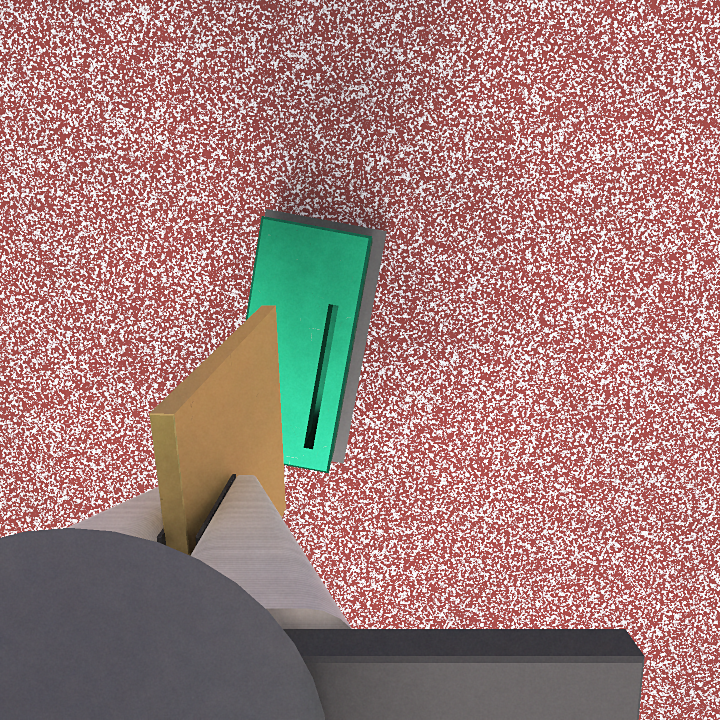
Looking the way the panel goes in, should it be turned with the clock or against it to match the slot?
With it
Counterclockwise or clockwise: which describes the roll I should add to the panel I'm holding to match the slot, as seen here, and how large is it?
Clockwise, 10°.
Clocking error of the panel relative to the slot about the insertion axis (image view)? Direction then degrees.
CCW 10 deg
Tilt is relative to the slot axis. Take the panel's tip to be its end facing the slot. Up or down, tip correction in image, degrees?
Down 10°
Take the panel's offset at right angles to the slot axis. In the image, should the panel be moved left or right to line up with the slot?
Right
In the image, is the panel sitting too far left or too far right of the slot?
Left
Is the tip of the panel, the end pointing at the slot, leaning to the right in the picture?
Yes
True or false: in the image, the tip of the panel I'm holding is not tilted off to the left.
True
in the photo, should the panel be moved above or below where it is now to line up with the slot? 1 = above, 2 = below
2
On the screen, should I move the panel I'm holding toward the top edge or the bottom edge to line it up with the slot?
bottom
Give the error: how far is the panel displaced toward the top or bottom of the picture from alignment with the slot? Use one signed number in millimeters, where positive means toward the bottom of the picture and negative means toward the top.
-4 mm
